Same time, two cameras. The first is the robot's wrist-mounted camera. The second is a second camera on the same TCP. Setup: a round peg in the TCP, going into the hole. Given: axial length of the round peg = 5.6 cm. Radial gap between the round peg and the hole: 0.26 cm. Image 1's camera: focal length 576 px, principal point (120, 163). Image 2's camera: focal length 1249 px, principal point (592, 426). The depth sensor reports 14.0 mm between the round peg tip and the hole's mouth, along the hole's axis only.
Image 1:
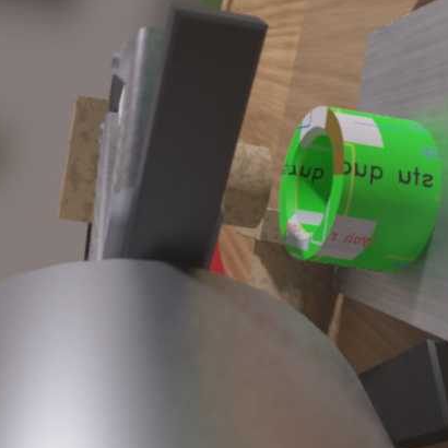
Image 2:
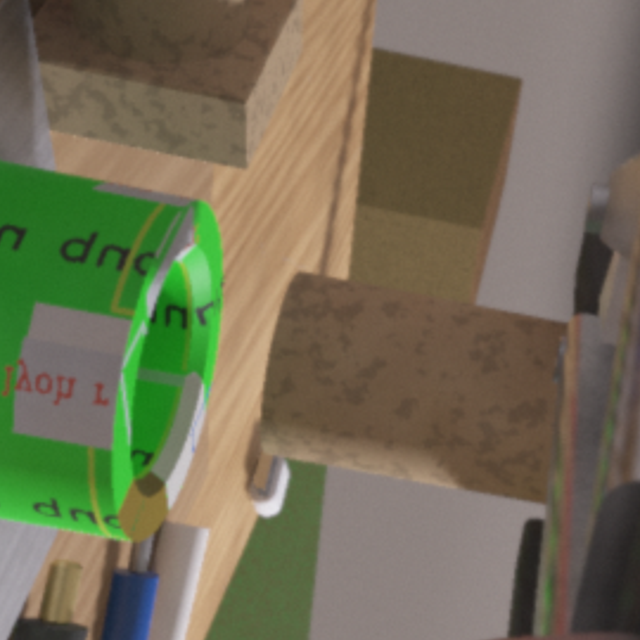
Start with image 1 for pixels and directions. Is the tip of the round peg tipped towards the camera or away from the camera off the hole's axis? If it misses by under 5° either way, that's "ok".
ok
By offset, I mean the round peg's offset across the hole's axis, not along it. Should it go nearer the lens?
Yes
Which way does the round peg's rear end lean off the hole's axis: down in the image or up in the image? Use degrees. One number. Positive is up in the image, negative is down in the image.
0.0
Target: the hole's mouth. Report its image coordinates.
(307, 182)
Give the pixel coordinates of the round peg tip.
(257, 187)
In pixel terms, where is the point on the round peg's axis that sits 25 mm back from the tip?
(174, 174)
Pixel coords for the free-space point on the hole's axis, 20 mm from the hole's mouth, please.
(241, 172)
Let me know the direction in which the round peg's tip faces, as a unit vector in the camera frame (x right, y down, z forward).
[0.99, 0.15, 0.06]
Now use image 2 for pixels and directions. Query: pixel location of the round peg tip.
(284, 362)
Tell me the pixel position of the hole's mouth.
(174, 371)
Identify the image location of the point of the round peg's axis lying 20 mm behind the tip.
(435, 391)
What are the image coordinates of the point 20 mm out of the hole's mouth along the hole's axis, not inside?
(326, 400)
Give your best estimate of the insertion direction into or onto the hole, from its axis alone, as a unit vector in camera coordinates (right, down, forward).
[-0.98, -0.18, -0.08]
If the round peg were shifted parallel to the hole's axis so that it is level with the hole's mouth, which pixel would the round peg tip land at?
(176, 342)
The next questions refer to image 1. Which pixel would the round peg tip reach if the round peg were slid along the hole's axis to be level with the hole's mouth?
(303, 194)
